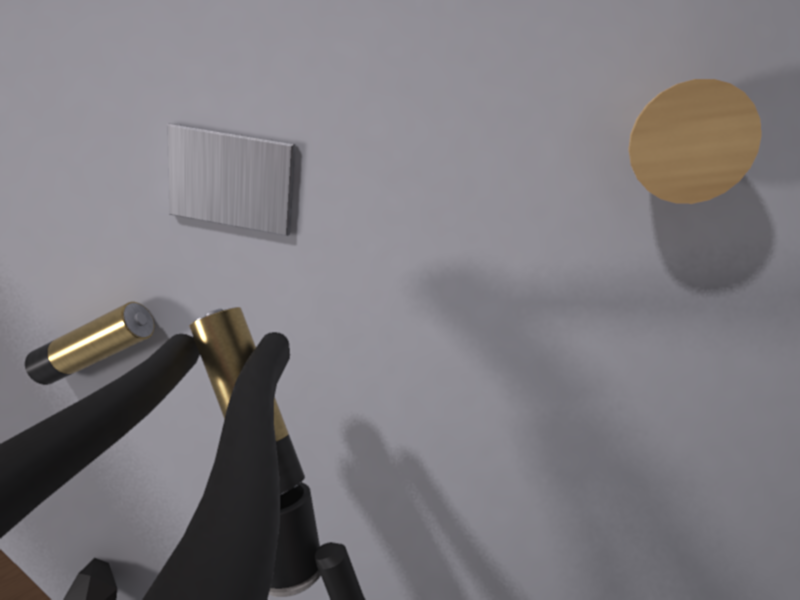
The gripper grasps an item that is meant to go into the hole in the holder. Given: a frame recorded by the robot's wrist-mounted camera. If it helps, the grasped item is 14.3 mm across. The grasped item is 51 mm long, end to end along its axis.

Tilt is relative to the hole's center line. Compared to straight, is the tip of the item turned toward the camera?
Yes
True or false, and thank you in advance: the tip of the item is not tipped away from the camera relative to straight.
True
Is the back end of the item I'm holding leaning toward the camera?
No.
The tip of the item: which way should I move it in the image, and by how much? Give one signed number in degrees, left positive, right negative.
10°
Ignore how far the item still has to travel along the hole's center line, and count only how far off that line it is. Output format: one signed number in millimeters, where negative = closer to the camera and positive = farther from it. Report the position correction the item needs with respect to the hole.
1
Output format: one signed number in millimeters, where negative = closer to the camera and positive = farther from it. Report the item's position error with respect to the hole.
-1
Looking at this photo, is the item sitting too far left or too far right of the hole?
It's sitting too far right.
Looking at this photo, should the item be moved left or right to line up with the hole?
It should be moved left.
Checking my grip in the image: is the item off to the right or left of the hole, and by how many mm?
Right, 1 mm
